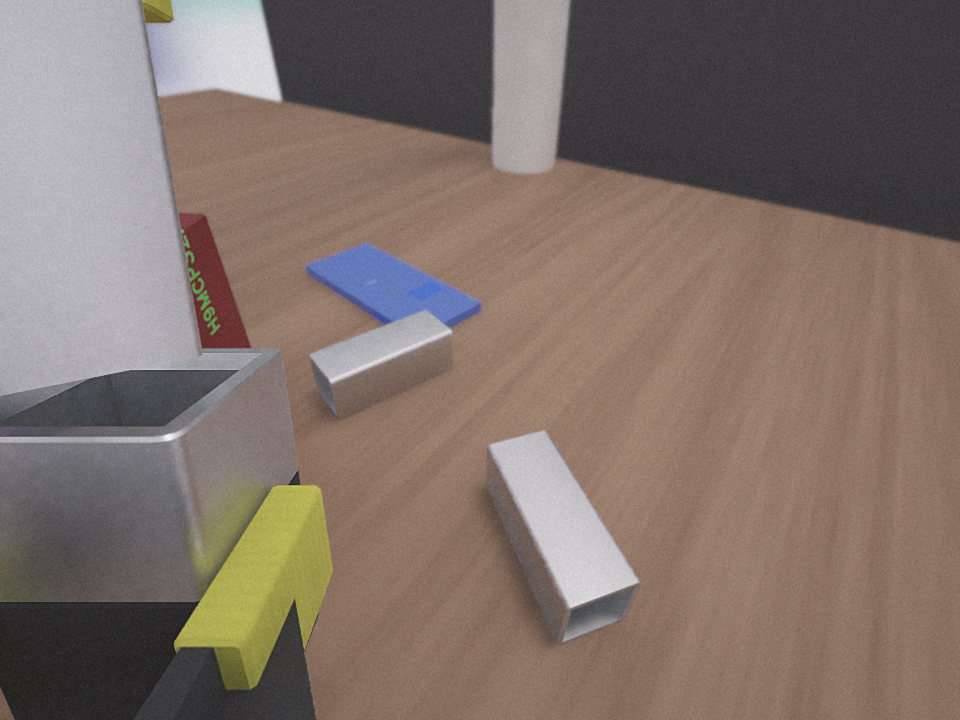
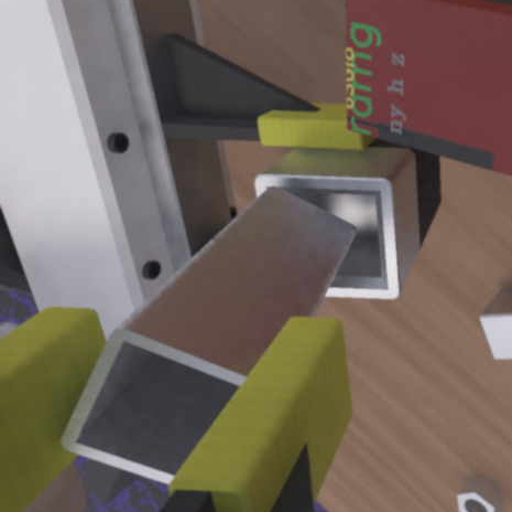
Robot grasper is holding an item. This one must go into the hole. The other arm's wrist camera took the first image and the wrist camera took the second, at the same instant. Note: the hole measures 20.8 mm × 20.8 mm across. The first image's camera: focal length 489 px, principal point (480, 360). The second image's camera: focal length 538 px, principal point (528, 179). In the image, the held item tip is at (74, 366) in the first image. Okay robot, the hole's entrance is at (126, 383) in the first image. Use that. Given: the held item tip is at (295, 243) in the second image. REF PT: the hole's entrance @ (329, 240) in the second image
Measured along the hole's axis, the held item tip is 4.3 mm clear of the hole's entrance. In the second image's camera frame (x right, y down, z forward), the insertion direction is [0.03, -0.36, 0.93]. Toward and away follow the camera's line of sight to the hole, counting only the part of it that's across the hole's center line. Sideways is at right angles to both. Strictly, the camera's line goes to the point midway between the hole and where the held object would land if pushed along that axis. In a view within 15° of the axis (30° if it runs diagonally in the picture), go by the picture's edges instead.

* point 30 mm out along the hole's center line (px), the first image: (61, 128)
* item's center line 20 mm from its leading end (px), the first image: (32, 184)
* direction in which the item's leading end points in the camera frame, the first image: [0.05, 0.98, 0.21]
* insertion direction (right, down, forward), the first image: [0.00, 0.94, 0.33]
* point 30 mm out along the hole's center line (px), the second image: (263, 322)
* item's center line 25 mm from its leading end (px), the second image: (249, 306)
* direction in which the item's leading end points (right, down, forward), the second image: [-0.10, -0.32, 0.94]
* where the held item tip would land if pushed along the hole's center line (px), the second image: (303, 234)
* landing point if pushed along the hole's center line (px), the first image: (83, 400)
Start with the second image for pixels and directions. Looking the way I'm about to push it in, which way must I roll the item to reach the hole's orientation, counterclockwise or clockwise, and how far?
Counterclockwise, 30.5°.
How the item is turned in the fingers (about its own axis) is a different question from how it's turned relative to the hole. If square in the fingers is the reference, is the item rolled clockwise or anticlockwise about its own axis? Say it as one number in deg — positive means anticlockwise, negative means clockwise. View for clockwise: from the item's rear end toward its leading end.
-30.4
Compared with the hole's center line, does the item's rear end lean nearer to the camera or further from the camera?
nearer
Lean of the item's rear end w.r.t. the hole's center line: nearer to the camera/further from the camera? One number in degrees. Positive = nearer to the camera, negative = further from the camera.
6.9
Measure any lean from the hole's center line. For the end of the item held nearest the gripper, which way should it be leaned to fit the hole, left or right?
left
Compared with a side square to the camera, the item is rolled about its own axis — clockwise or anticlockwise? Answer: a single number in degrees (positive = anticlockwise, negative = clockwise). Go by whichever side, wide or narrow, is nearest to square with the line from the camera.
6.5
